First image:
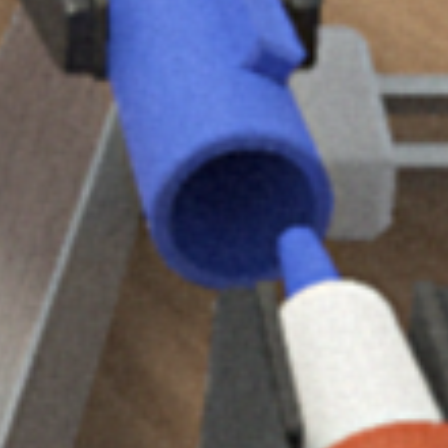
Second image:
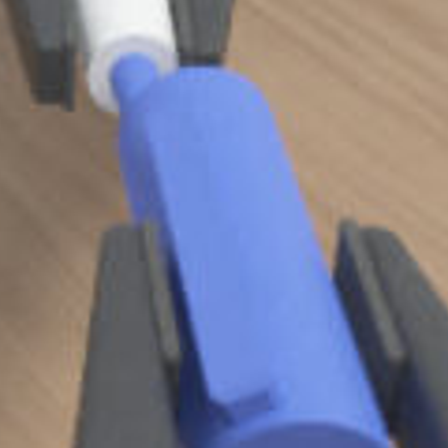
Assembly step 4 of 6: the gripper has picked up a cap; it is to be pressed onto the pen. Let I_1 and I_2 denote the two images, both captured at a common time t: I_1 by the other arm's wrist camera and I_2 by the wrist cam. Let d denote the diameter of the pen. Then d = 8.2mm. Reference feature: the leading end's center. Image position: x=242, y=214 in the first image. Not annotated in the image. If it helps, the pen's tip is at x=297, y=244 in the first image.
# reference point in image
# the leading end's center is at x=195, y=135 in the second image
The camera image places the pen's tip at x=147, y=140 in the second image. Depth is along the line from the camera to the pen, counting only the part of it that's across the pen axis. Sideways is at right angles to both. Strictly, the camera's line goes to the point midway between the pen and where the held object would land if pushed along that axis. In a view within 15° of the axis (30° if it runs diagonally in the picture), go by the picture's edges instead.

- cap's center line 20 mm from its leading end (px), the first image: x=193, y=75
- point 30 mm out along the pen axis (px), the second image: x=196, y=376
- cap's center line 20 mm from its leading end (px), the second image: x=236, y=283
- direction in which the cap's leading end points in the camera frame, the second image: [-0.04, -0.52, 0.85]
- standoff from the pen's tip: 1.6 mm
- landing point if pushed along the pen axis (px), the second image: x=192, y=124
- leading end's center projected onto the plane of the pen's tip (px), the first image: x=246, y=227
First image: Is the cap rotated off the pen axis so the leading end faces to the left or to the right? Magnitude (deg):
1° right
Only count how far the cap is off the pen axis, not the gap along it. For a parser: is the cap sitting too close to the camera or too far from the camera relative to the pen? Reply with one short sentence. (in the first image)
It is too close to the camera.
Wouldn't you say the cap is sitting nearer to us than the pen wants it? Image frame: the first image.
Yes
